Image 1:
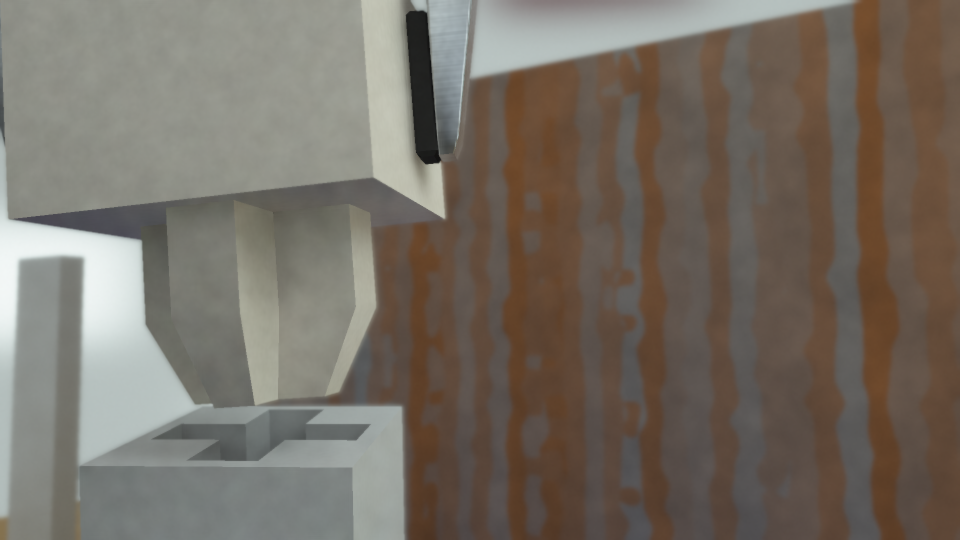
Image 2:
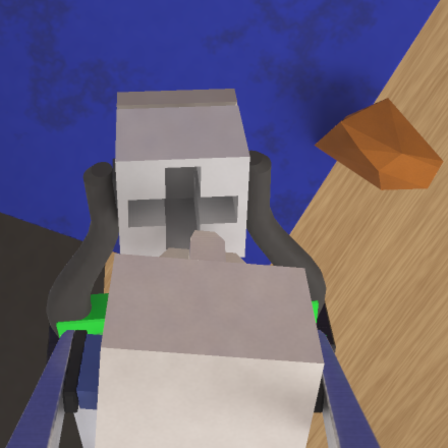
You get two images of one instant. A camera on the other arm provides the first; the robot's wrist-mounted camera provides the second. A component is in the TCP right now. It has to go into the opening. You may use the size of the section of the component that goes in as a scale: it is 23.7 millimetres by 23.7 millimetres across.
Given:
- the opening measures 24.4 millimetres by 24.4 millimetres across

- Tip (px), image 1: (267, 398)
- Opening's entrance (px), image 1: (264, 431)
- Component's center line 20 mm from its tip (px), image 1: (257, 216)
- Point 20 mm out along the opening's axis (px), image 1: (260, 266)
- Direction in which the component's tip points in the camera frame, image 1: [0.08, 0.99, -0.07]
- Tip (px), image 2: (201, 258)
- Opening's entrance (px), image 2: (183, 211)
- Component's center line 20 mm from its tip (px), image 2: (202, 322)
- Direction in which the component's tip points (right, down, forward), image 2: [0.00, -0.42, 0.91]
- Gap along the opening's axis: 5.8 mm
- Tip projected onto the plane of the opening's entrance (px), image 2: (199, 240)
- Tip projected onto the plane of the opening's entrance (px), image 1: (269, 451)

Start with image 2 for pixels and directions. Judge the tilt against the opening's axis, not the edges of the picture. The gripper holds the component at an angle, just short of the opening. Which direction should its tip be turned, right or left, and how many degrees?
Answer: Left, 4 degrees

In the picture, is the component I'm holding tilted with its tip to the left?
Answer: No

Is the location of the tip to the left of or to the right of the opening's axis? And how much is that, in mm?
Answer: 3.0 mm right

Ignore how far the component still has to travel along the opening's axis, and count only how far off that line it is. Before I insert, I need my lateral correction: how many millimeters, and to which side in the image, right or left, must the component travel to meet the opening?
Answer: 3.0 mm, left

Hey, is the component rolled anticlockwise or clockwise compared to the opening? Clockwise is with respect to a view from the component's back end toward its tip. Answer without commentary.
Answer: Clockwise

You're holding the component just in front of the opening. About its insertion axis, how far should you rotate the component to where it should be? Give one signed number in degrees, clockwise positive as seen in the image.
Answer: -5°

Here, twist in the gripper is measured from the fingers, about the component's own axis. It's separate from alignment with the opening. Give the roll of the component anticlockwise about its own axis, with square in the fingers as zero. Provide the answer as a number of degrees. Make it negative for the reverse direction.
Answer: -5

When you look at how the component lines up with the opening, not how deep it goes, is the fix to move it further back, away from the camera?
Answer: No

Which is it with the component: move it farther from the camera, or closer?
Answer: Move it closer to the camera, 8.9 mm.

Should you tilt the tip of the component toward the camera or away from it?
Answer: toward

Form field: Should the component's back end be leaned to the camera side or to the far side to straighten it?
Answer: The back end should be leaned 6° to the far side.

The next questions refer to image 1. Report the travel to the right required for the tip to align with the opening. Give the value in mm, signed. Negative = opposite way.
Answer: -0.5

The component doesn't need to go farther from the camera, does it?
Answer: Yes, it does.

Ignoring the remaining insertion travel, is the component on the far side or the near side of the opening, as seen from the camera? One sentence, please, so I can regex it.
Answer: It is on the near side.
